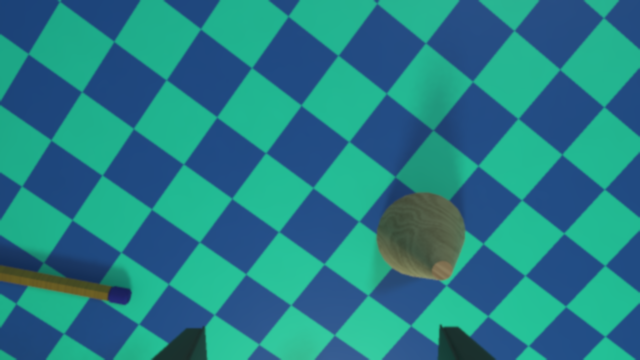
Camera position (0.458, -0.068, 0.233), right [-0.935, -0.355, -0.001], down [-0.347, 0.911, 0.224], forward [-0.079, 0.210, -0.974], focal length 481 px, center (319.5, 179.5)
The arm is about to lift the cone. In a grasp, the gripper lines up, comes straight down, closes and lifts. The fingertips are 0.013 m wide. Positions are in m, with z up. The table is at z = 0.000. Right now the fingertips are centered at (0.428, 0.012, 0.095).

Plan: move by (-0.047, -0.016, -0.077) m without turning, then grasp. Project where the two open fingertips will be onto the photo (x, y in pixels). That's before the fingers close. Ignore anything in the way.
(348, 257) and (504, 257)

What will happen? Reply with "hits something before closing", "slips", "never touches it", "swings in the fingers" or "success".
success
